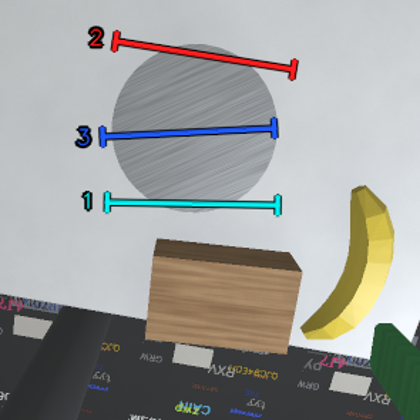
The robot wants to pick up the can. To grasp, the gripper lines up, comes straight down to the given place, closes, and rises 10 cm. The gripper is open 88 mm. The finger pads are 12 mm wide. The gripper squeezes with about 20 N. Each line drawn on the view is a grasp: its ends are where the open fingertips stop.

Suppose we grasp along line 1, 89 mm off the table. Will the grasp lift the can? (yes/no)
no
